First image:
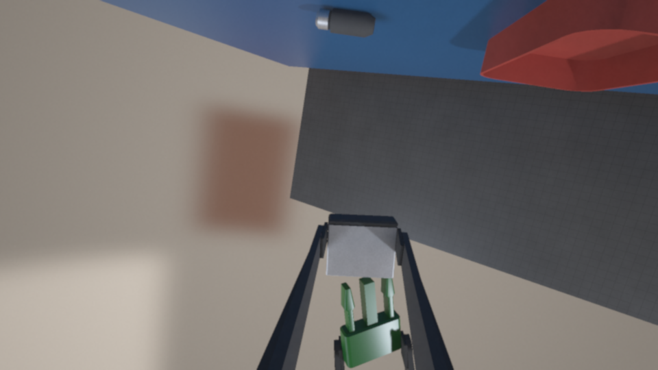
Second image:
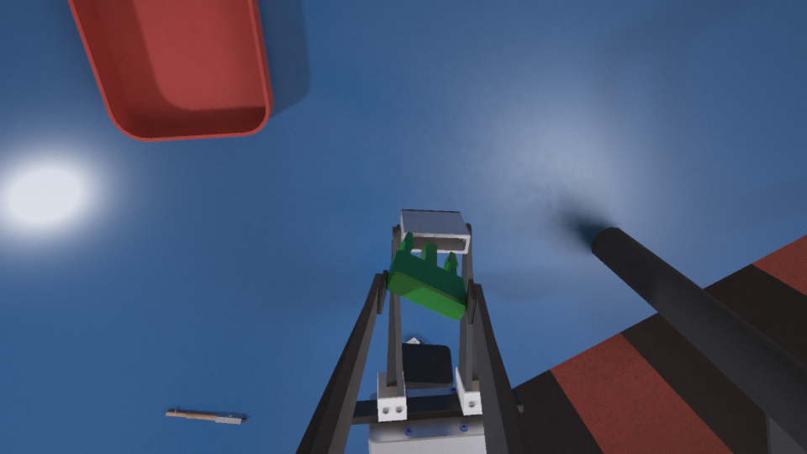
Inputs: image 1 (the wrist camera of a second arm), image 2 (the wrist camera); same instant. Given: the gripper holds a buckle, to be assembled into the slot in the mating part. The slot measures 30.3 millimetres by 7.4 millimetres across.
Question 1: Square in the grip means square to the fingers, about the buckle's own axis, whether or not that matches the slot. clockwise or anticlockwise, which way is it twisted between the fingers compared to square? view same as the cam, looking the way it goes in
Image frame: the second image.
clockwise

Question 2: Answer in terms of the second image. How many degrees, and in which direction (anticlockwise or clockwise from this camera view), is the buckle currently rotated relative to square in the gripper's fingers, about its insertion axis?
21°, clockwise

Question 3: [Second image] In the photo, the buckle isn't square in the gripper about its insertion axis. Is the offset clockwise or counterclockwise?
Clockwise

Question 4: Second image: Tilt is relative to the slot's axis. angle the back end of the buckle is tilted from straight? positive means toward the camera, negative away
+8°

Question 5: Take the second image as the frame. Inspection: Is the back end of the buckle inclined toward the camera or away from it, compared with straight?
The back end is inclined 8° toward the camera.

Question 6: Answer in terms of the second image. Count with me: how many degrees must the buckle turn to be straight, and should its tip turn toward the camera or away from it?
8 degrees, toward the camera.

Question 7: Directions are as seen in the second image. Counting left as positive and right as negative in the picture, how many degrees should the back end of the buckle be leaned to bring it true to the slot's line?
-6°

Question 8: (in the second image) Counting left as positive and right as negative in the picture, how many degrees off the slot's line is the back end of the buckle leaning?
6°

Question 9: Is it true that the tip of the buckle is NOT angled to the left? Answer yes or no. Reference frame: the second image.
yes

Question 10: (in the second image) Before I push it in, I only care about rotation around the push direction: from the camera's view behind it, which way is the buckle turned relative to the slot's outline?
Clockwise

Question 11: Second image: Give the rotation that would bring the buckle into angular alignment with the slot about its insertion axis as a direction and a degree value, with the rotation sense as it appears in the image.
anticlockwise 21 deg

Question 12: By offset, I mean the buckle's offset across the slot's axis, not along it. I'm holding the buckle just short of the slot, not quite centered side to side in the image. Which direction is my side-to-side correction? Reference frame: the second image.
Rightward.

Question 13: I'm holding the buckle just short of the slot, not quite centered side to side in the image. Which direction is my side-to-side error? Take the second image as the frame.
Leftward.

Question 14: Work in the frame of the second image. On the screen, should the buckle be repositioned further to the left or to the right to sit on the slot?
It should be repositioned further to the right.
